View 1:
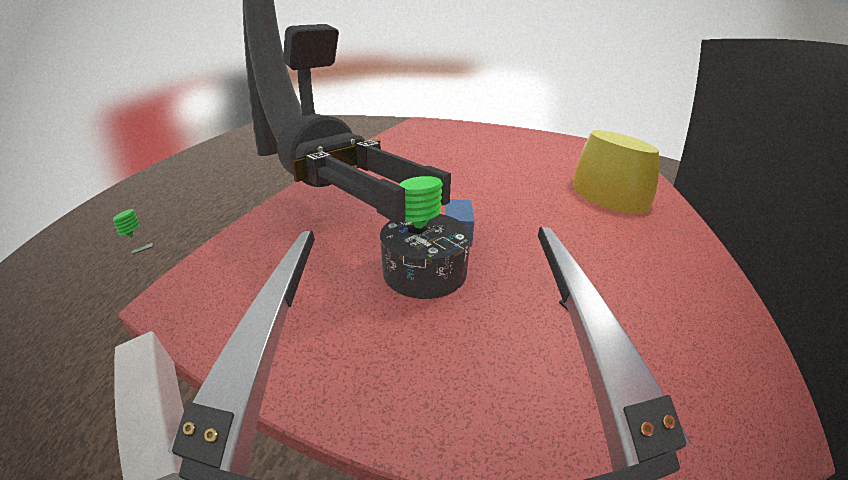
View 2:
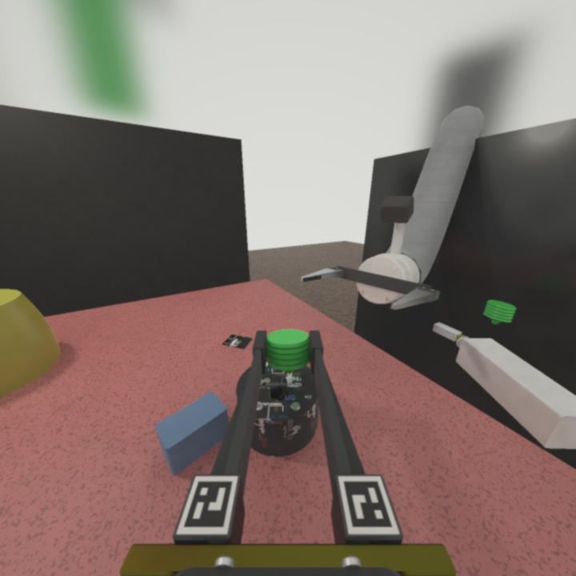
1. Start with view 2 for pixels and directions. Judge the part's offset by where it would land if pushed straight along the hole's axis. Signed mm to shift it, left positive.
8.2 mm

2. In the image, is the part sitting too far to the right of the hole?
Yes

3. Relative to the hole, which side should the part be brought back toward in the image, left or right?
Left

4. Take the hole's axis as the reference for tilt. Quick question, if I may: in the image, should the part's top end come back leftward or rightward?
It should come back 2° rightward.

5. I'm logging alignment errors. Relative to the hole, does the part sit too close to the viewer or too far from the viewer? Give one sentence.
It sits too far from the viewer.

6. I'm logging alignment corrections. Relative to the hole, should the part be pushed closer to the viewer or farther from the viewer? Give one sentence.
It should be pushed closer to the viewer.
